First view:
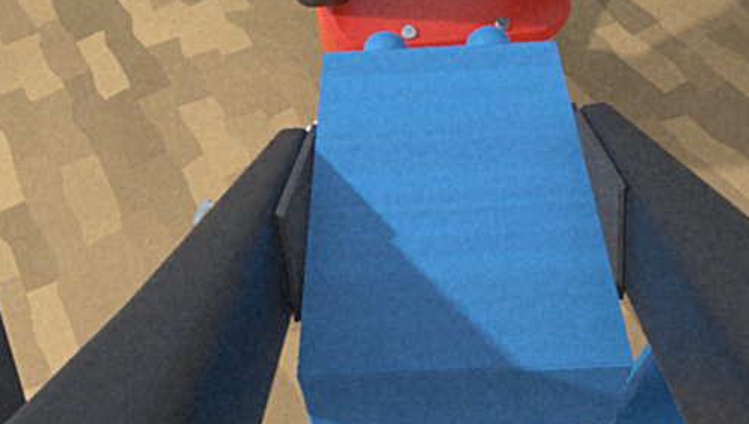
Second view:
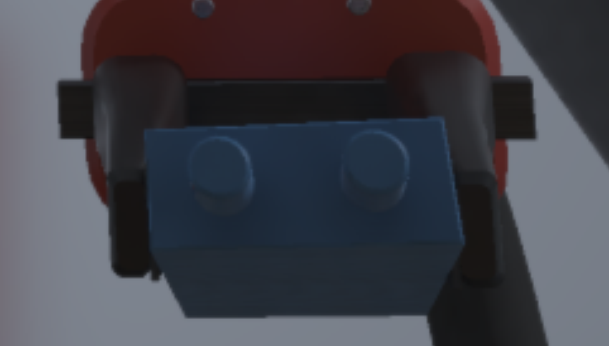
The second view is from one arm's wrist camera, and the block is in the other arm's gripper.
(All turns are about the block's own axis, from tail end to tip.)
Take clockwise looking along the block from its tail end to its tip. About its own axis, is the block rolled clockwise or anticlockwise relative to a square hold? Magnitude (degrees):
Clockwise, 2°

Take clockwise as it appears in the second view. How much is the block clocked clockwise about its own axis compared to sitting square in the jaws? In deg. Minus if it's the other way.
-2

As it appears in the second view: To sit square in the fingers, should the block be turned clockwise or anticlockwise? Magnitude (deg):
Clockwise, 2°

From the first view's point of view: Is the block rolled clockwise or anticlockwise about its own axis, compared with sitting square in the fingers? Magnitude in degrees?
Clockwise, 2°
